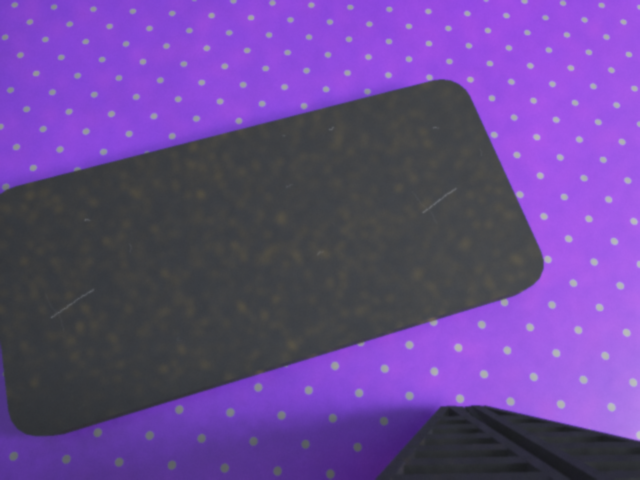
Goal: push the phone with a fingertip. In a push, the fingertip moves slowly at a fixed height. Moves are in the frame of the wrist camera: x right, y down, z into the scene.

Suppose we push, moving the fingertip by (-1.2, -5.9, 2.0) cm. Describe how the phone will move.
It slides, and turns counterclockwise by about 25° (seen from above).

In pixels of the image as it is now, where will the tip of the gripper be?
(406, 216)

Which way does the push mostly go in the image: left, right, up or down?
up

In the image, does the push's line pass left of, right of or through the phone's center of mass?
Right of it

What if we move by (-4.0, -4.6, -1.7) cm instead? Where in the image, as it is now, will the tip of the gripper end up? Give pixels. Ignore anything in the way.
(315, 263)
